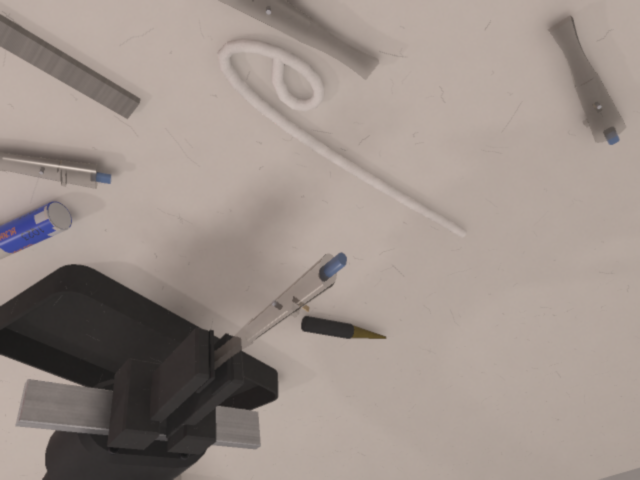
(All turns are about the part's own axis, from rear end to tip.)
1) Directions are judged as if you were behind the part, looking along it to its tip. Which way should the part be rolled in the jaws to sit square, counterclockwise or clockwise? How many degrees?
Clockwise, 21°
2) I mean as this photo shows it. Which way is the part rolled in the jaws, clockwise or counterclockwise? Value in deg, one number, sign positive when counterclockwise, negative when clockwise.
-21
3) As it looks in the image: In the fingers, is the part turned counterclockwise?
No
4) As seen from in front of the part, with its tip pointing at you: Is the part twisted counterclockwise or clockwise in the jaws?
Clockwise
